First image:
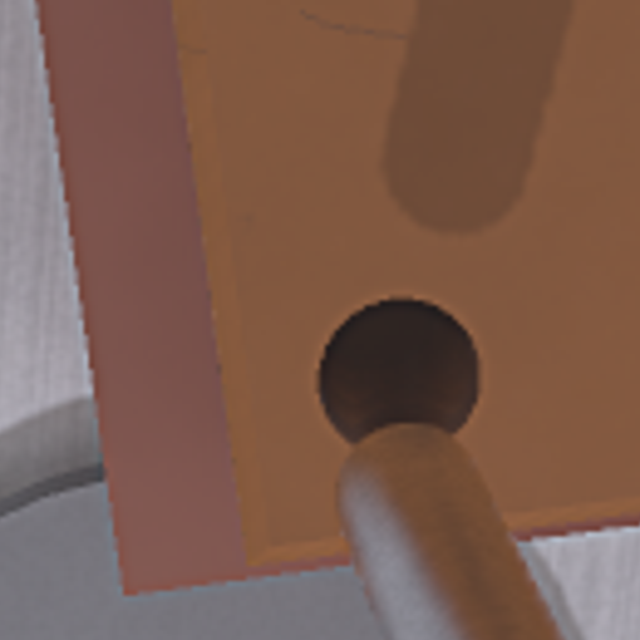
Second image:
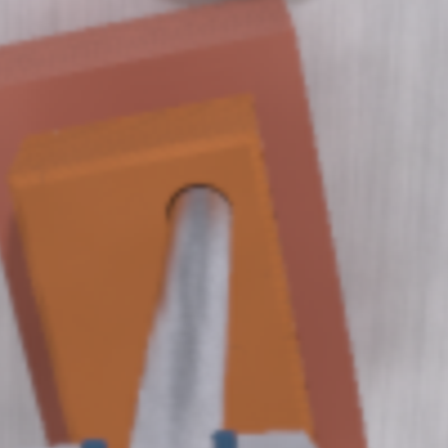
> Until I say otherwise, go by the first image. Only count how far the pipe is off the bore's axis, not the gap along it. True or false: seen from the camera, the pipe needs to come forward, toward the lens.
True
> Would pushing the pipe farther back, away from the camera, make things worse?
Yes
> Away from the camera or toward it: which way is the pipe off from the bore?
away
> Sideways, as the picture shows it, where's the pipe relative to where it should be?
Too far left
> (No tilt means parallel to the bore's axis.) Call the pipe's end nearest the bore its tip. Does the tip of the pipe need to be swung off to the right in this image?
Yes.
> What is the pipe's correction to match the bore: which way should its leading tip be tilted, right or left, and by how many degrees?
Right, 2 degrees
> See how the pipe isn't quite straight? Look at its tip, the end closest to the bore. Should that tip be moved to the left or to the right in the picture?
Right
